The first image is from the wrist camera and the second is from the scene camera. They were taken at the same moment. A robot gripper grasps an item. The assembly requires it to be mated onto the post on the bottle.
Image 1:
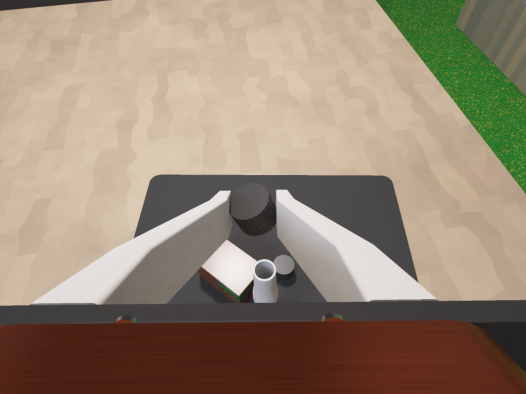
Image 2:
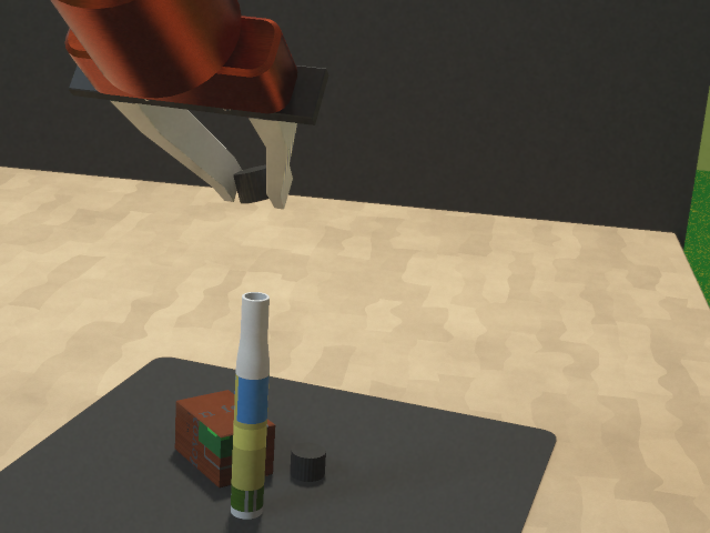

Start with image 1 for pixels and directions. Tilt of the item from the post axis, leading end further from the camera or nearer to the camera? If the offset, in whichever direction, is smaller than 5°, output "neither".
neither
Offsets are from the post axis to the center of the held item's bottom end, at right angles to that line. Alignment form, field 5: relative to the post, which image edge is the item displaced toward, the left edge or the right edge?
Left edge
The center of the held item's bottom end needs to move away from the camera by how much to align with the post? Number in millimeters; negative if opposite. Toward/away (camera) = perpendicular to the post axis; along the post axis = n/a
-4
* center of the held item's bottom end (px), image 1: (258, 217)
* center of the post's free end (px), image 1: (264, 269)
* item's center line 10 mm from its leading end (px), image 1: (251, 206)
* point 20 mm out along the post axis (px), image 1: (263, 253)
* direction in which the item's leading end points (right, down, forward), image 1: [0.32, 0.57, 0.76]
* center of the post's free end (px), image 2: (255, 296)
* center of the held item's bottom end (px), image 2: (259, 198)
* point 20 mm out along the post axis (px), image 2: (257, 257)
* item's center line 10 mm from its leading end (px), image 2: (254, 178)
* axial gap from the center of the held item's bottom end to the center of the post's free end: 48 mm
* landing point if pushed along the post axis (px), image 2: (255, 293)
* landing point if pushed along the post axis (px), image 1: (261, 262)
